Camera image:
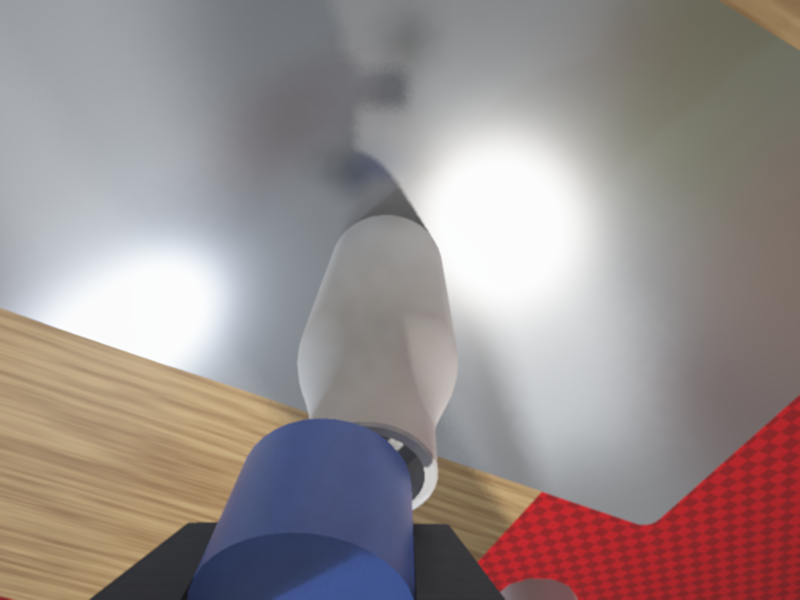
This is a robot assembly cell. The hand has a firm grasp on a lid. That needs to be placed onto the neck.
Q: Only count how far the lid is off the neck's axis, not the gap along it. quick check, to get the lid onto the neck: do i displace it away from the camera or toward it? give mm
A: toward the camera, 1.6 mm
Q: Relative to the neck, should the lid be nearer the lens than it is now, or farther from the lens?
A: Nearer
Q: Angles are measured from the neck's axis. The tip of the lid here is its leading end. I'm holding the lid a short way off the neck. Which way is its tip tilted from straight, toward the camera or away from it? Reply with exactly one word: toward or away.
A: away
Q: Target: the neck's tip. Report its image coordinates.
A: [367, 476]
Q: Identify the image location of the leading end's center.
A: [326, 487]
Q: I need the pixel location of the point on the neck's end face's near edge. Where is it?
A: [375, 426]
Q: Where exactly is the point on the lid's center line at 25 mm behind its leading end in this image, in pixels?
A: [308, 584]
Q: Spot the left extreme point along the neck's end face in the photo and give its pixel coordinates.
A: [299, 468]
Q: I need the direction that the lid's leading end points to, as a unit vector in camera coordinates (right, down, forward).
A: [0.00, -0.38, 0.92]
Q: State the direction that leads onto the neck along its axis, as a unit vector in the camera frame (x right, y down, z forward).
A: [0.02, -0.48, 0.88]
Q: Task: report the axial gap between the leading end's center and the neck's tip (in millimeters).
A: 3.3 mm
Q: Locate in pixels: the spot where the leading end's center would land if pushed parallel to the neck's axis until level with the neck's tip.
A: [328, 476]
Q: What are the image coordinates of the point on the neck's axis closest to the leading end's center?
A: [366, 487]
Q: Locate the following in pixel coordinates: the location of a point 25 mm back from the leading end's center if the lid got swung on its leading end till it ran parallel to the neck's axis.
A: [307, 593]
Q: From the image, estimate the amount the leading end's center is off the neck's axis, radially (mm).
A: 9.6 mm
